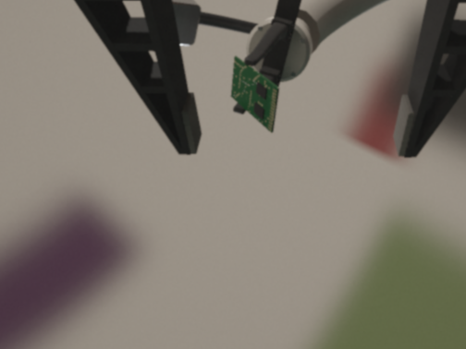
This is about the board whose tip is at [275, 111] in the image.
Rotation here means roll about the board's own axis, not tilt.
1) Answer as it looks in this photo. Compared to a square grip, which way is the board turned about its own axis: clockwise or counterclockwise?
counterclockwise
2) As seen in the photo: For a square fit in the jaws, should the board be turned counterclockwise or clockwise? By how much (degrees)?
clockwise, 9 degrees
